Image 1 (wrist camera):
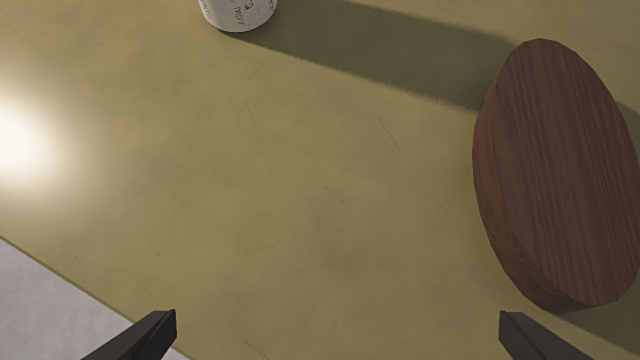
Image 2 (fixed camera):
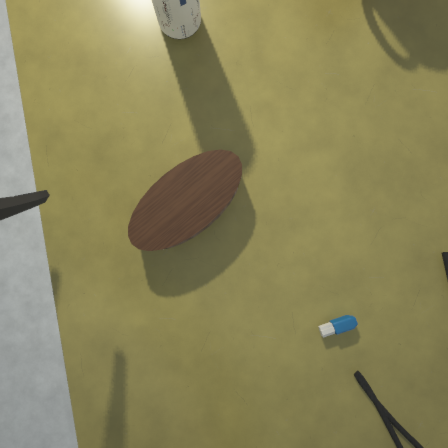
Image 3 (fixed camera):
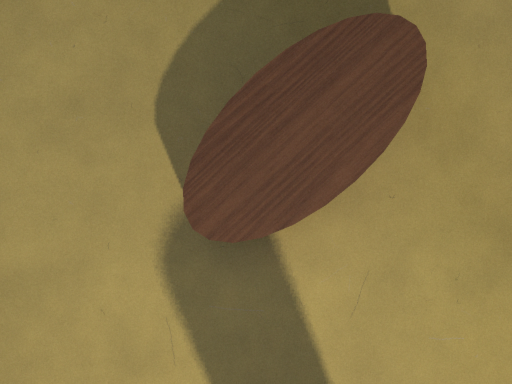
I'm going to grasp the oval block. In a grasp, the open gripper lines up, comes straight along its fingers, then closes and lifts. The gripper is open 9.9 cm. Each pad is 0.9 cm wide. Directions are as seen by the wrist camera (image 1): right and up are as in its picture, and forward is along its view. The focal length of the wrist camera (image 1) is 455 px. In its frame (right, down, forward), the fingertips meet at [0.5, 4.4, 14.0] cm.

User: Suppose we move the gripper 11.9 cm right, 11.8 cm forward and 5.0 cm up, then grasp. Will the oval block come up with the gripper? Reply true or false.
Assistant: true

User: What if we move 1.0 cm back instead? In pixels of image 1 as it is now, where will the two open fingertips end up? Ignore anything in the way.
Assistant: [165, 334] and [513, 336]

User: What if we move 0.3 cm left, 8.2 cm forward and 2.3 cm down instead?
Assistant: [222, 317] and [425, 318]

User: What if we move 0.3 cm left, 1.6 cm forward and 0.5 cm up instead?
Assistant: [182, 293] and [469, 294]

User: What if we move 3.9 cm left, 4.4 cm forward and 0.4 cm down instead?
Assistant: [114, 299] and [357, 300]

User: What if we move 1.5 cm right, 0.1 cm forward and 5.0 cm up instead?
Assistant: [227, 163] and [546, 161]

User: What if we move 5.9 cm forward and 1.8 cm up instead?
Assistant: [218, 241] and [445, 241]

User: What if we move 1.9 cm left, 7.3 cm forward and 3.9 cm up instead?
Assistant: [186, 191] and [396, 190]
